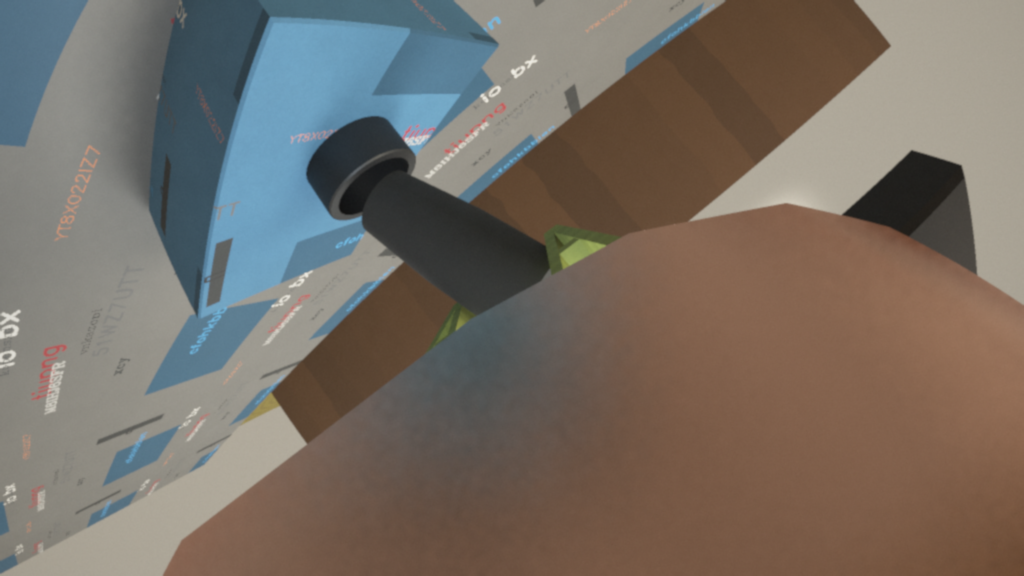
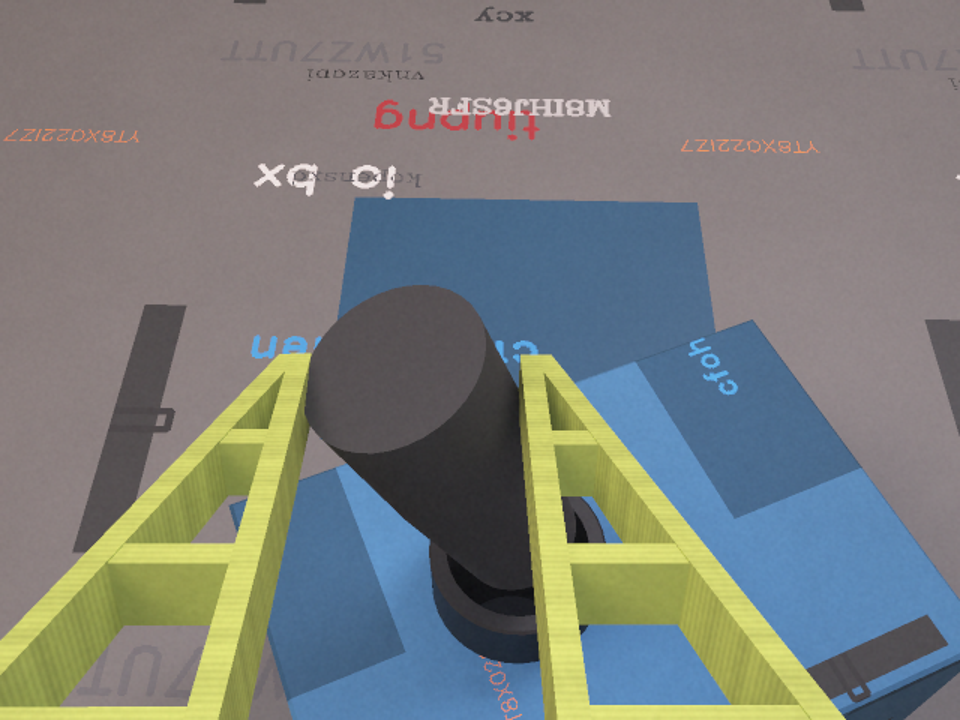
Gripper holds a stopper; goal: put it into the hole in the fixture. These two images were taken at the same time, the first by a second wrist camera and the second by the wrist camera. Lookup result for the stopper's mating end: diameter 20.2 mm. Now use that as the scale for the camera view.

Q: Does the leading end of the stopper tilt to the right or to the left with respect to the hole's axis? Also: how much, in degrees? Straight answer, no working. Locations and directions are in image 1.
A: 18° left
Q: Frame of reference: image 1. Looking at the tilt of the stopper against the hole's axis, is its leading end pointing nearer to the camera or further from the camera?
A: Further
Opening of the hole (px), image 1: (374, 187)
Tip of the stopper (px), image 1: (385, 201)
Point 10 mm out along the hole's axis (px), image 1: (396, 217)
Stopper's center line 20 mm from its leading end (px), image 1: (451, 243)
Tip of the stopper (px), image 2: (517, 532)
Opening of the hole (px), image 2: (517, 547)
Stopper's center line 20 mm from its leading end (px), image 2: (466, 464)
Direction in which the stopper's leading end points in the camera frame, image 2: [0.34, 0.55, 0.76]
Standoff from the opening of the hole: 5.0 mm
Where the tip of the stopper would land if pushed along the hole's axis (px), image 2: (516, 548)
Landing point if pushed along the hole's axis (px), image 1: (374, 186)
